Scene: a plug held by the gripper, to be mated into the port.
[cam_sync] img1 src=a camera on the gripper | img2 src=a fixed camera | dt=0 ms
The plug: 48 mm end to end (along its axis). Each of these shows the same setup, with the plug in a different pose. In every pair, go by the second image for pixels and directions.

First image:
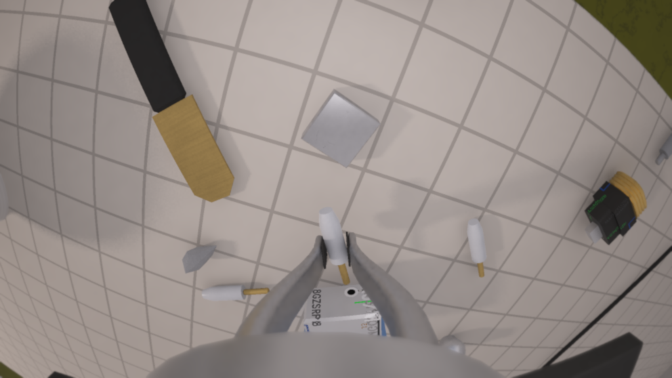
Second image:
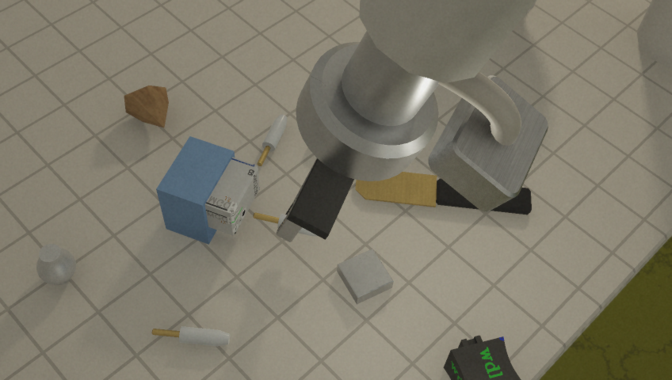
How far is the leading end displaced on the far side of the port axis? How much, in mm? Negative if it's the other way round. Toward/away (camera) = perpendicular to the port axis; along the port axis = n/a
2
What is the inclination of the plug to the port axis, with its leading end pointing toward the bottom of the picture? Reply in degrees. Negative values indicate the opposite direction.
6
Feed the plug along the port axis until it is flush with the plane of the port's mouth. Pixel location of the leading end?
(244, 212)
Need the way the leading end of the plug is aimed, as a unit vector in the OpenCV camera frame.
[-0.97, -0.22, 0.10]
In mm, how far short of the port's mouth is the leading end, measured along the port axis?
6 mm

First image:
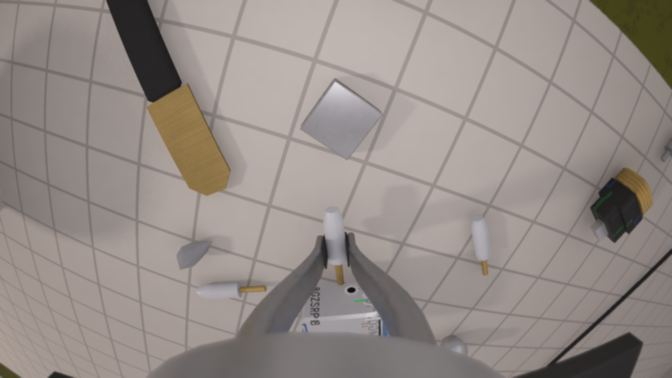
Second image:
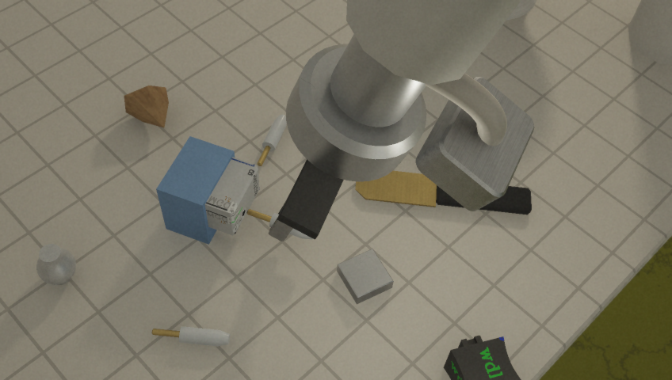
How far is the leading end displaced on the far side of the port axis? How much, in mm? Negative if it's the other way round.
8
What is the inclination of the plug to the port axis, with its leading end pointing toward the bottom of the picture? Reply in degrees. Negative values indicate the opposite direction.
0
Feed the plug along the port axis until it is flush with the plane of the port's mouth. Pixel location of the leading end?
(247, 211)
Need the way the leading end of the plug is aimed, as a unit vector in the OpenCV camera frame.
[-0.93, -0.32, 0.17]
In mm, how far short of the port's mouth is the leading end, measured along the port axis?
0 mm
